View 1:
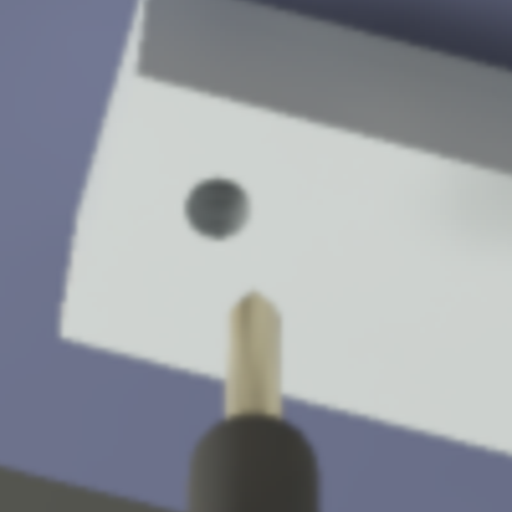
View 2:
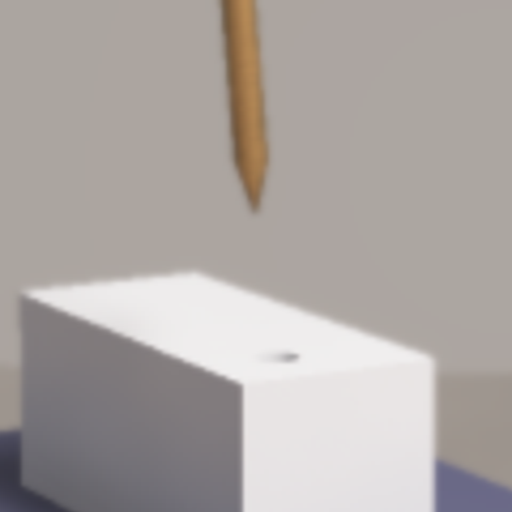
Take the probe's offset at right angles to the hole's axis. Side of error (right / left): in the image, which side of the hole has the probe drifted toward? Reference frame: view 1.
Right
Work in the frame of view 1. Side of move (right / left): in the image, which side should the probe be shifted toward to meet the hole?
Left
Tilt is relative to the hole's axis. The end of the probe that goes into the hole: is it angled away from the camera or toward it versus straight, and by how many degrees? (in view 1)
Away from the camera, 6°
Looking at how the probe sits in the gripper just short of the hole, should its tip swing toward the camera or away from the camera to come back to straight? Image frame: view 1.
Its tip should swing 6° toward the camera.
